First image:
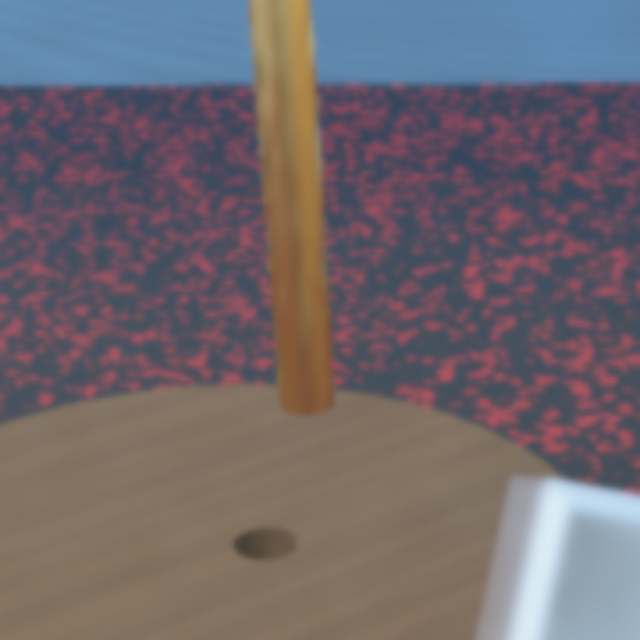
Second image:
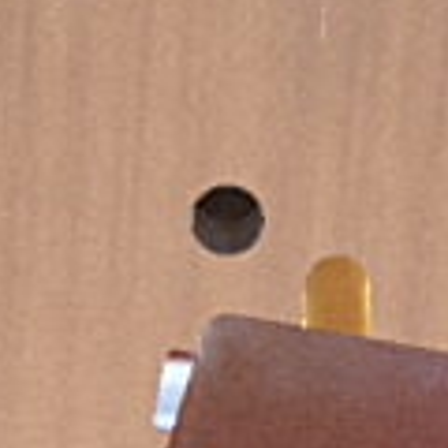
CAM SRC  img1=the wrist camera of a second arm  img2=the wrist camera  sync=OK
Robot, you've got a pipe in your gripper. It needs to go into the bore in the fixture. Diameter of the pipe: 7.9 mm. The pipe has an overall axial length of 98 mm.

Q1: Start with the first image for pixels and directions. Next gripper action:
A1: Tilt the pipe's tail end 3 degrees toward the viewer, pivoting on its tip. Move the pipe 0.72 cm to the left and 1.17 cm away from the viewer. Then slide it straight in.
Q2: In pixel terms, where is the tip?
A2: (307, 404)
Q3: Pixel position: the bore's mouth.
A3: (266, 543)
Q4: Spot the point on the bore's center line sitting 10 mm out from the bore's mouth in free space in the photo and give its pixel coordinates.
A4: (262, 486)
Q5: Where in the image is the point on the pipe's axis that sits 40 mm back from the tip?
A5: (287, 105)
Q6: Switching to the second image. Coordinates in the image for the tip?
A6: (337, 285)
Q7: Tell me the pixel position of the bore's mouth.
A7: (227, 220)
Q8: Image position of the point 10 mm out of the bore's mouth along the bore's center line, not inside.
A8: (227, 238)
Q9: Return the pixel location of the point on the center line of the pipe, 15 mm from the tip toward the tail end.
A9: (337, 321)
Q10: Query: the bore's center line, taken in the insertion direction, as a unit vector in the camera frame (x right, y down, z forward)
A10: [-0.06, -0.23, 0.97]
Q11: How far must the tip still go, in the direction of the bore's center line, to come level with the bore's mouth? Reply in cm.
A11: 2.87 cm
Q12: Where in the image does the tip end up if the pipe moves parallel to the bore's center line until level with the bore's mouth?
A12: (324, 227)
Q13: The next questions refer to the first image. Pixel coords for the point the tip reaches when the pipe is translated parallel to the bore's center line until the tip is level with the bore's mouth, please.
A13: (314, 579)
